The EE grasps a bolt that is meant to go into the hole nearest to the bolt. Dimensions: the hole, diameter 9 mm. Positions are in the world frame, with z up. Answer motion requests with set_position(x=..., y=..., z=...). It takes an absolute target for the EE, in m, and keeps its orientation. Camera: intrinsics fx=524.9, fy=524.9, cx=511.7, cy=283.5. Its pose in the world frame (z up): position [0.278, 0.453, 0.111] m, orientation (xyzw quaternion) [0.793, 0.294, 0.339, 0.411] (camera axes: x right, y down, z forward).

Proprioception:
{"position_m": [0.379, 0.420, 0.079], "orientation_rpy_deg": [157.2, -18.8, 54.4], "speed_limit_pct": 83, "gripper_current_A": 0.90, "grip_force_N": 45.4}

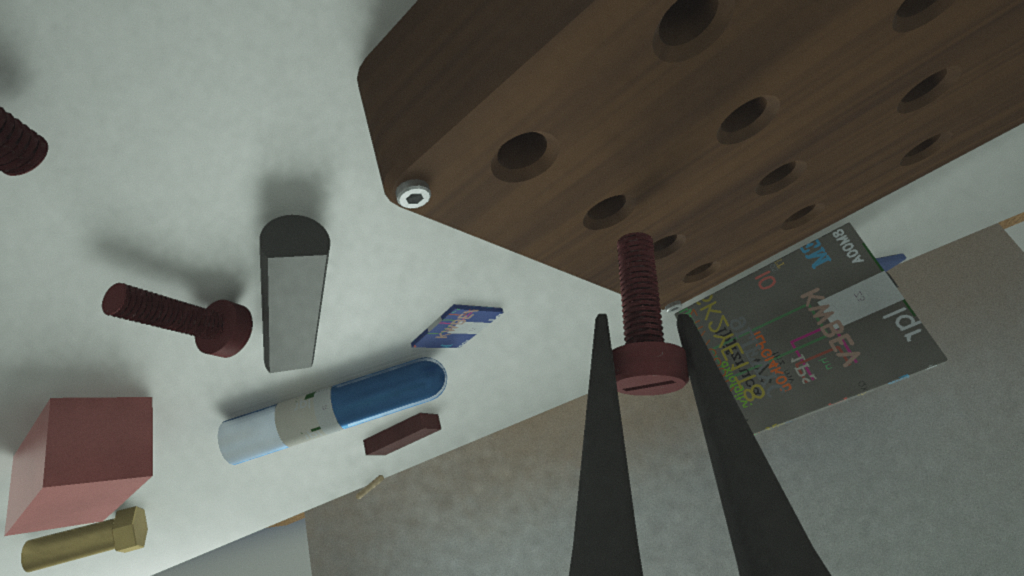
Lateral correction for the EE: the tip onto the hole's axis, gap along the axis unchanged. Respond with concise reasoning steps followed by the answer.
Now at [0.379, 0.420, 0.079]
Move by [-0.006, -0.001, 0.000]
x: 0.379 - 0.006 = 0.373
y: 0.420 - 0.001 = 0.419
z: 0.079 + 0.000 = 0.079
Answer: set_position(x=0.373, y=0.419, z=0.079)
